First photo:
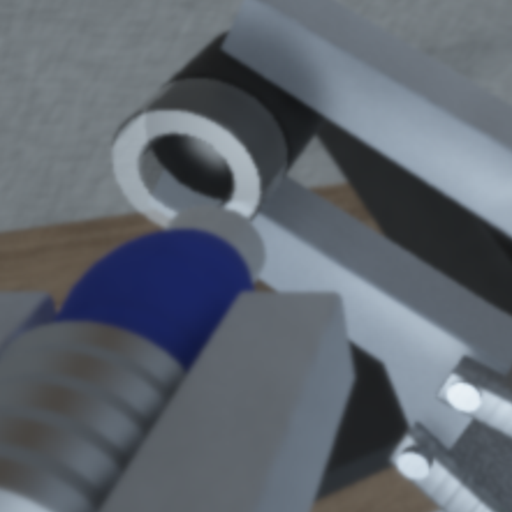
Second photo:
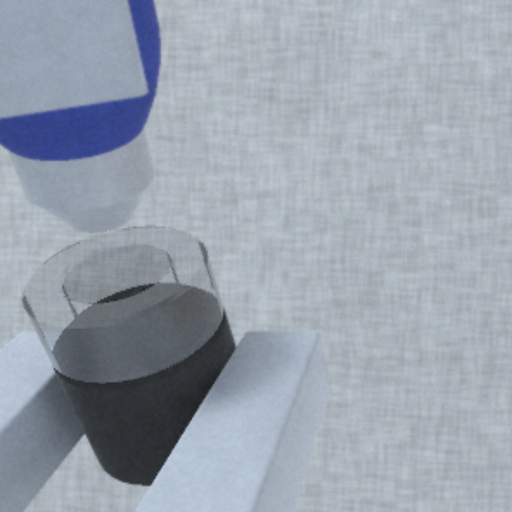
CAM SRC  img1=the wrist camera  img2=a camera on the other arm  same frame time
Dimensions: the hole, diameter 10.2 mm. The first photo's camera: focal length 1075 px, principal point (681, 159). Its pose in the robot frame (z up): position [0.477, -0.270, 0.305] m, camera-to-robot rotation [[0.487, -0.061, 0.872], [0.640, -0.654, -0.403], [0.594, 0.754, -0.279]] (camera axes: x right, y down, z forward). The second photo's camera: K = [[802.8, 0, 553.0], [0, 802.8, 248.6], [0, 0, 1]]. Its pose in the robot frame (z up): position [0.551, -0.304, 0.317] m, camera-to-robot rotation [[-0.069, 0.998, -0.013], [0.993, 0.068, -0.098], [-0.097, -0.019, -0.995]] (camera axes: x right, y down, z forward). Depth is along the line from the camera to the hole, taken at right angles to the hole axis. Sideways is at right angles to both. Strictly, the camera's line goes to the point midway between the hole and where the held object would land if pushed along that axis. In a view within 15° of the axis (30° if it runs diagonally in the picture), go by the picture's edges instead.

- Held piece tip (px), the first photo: (229, 229)
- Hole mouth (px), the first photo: (186, 175)
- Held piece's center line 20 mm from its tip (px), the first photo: (144, 345)
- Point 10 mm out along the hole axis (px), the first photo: (143, 223)
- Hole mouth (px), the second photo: (117, 270)
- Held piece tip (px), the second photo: (101, 216)
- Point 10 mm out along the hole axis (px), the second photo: (84, 185)
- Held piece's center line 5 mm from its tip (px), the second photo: (86, 165)
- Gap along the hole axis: 11.6 mm
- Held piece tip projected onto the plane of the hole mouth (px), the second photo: (141, 320)
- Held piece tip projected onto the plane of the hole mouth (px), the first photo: (272, 173)
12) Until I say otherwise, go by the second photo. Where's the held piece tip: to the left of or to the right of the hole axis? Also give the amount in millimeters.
0.4 mm right
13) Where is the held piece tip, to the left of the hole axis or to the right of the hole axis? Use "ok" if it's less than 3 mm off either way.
ok
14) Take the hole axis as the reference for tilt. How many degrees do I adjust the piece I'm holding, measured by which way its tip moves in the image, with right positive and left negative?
3.2°
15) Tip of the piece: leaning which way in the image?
Left
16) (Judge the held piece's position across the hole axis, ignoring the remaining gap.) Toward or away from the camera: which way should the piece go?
Away from the camera
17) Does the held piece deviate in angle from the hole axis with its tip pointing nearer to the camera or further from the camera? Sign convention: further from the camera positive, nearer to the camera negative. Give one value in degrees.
3.5
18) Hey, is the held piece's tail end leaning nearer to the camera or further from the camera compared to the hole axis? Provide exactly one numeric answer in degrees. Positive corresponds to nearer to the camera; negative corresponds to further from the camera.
3.5
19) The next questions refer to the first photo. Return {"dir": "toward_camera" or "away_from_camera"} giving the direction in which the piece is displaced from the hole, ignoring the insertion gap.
{"dir": "toward_camera"}
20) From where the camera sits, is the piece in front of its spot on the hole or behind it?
in front
